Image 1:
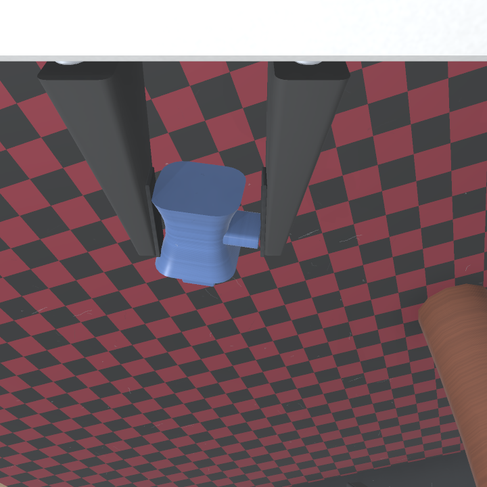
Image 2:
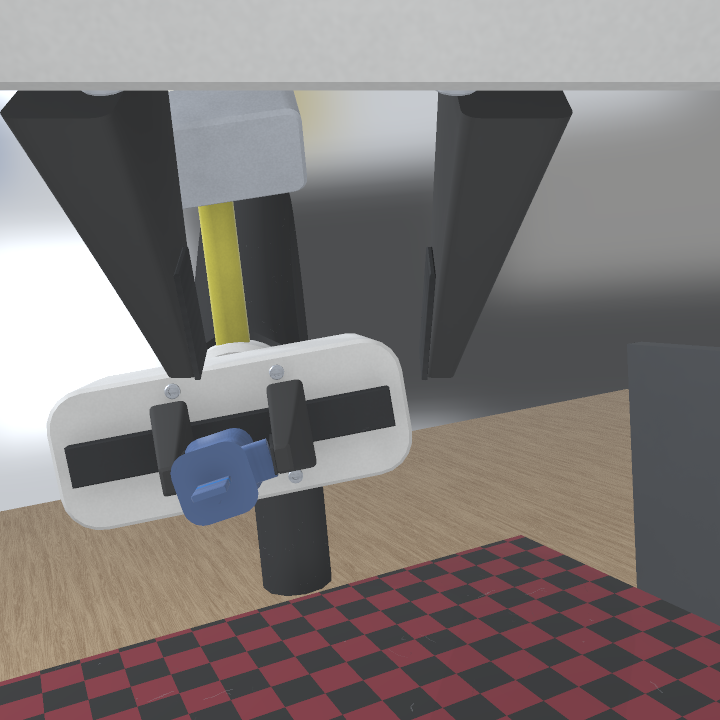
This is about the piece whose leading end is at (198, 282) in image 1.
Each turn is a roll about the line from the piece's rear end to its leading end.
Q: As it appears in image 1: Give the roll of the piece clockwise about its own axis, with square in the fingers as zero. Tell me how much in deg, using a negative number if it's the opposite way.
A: 8

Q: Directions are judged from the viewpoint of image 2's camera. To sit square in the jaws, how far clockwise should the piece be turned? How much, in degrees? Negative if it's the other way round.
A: 8

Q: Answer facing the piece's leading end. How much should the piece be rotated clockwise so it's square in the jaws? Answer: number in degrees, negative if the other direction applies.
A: 8

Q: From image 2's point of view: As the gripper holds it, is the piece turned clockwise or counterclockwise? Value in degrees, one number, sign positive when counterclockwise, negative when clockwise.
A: 8
